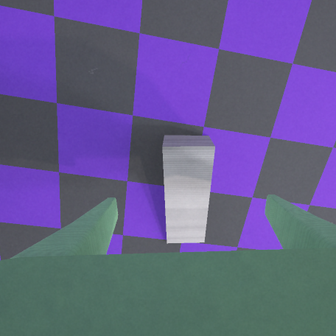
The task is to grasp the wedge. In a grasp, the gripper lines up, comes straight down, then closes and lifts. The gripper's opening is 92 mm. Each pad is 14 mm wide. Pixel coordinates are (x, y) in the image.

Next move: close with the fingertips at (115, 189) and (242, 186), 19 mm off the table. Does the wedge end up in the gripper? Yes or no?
Yes
